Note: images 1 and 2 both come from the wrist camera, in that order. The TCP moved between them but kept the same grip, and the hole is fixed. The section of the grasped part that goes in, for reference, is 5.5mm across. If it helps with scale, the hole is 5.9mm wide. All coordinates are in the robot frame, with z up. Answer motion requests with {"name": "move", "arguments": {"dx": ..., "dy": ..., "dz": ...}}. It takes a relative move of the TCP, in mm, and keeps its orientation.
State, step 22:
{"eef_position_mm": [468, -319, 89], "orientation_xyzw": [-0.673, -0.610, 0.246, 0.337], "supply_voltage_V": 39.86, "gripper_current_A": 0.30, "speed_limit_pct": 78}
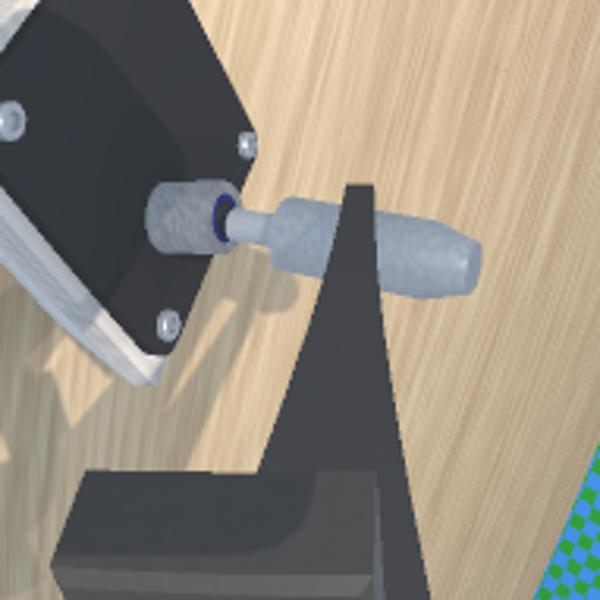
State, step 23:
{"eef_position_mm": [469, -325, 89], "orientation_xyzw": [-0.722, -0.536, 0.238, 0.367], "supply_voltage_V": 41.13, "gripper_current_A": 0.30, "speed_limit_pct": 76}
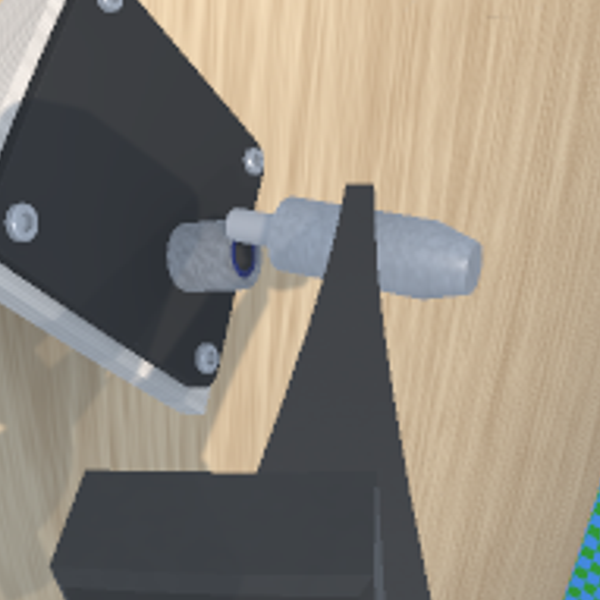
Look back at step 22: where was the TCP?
[468, -319, 89]
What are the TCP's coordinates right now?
[469, -325, 89]
